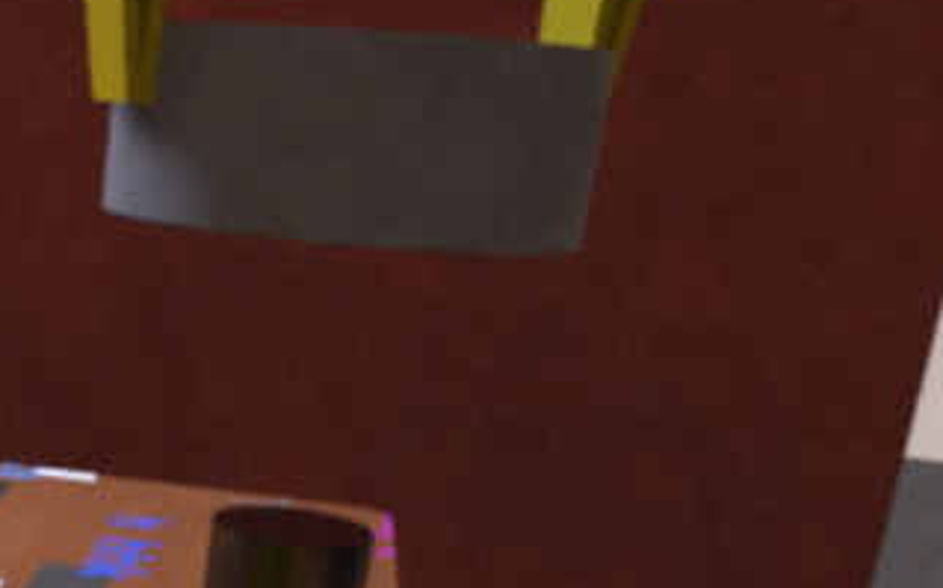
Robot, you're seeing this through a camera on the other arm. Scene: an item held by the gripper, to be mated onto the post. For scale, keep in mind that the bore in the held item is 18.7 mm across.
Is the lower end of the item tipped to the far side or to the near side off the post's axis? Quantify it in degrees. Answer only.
0°

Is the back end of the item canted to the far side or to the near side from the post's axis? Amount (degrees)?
0°

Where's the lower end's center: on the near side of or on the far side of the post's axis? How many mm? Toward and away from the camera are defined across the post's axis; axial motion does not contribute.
0 mm
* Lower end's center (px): [334, 226]
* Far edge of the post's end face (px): [295, 507]
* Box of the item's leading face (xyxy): [103, 203, 578, 254]
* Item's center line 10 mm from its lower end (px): [347, 127]
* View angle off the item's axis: 86°

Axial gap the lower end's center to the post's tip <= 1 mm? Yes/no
No
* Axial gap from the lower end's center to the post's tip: 33 mm
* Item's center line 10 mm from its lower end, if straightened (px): [348, 127]
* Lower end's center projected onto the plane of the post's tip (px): [292, 525]
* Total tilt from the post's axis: 0°
